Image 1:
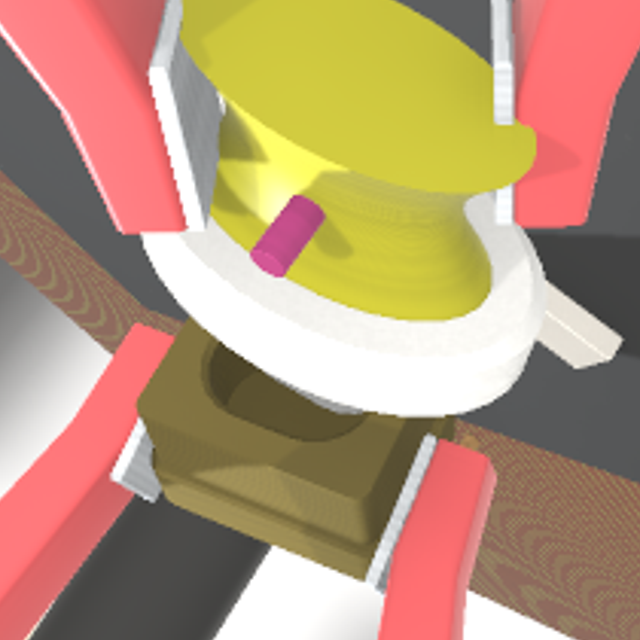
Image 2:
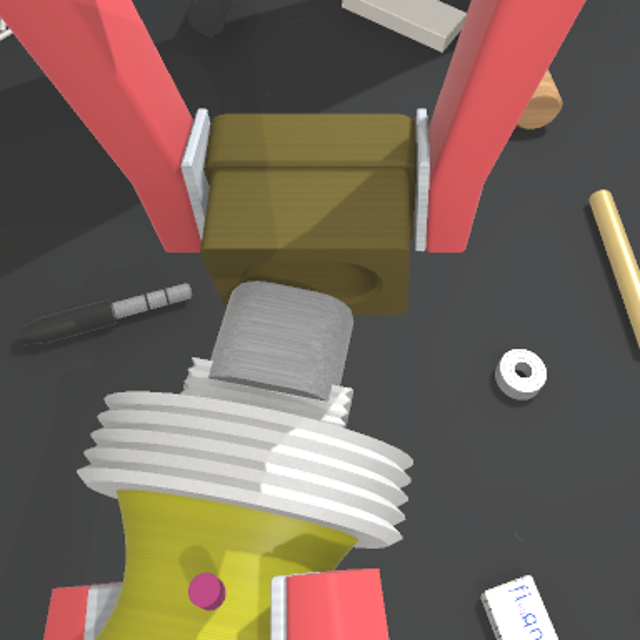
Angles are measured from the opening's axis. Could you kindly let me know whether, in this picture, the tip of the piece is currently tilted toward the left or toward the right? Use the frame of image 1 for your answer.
The tip is tilted toward the left.

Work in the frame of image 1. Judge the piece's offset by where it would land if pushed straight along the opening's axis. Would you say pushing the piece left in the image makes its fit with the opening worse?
No

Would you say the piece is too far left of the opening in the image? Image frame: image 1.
No

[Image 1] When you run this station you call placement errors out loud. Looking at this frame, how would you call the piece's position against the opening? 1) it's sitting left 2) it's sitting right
2

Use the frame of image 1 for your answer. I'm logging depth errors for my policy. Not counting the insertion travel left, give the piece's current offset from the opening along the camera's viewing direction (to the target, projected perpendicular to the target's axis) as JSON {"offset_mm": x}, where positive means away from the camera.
{"offset_mm": 0.9}

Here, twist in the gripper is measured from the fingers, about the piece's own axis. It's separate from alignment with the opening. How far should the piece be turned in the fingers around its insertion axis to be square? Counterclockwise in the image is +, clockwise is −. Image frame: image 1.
29.1°

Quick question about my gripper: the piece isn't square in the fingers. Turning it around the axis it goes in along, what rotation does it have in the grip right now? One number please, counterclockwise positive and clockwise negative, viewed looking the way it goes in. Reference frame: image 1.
-29.1°

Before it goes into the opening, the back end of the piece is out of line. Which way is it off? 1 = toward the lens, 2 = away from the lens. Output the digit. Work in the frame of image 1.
1

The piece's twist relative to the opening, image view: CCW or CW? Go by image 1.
CW
